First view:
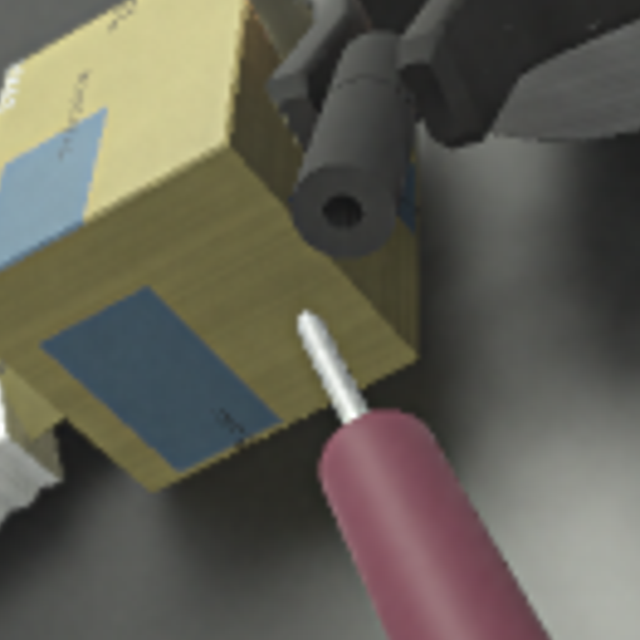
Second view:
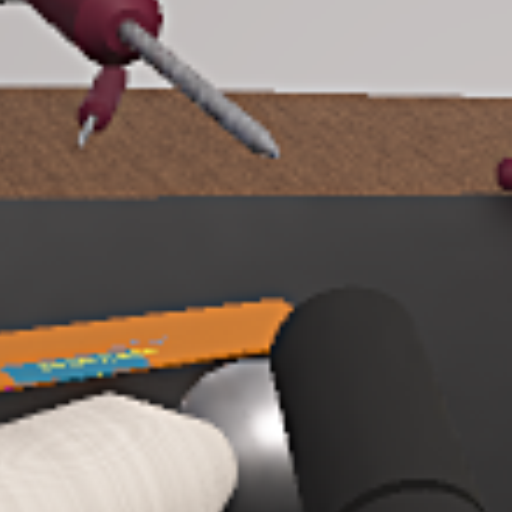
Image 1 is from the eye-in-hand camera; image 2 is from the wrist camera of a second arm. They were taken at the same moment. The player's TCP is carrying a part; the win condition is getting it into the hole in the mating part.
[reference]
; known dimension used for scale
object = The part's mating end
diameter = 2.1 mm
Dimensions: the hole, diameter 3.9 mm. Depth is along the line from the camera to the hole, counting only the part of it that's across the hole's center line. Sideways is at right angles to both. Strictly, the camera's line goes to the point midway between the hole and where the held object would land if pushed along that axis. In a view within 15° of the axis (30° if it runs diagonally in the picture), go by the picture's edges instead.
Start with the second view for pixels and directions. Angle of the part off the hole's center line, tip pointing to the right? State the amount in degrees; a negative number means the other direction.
+19.9
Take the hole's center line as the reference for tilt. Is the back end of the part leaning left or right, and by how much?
Left, 19.9°
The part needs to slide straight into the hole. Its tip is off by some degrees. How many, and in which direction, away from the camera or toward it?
5.3 degrees, away from the camera.
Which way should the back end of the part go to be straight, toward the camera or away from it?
Away from the camera, by 5.3°.
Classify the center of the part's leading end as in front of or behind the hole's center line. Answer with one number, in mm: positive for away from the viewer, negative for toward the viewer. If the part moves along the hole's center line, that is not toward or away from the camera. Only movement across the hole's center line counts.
-2.8
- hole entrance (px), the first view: (343, 212)
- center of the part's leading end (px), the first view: (304, 313)
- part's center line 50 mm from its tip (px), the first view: (444, 594)
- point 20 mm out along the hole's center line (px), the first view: (313, 313)
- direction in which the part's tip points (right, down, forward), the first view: [-0.38, -0.38, 0.85]
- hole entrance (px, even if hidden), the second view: (345, 352)
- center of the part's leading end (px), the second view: (279, 157)
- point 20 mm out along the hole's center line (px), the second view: (304, 214)
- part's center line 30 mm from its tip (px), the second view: (123, 28)
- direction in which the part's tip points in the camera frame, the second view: [0.59, 0.44, -0.68]
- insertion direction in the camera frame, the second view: [0.26, 0.49, -0.83]
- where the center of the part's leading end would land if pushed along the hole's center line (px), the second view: (326, 322)
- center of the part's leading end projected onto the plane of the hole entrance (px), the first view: (342, 186)
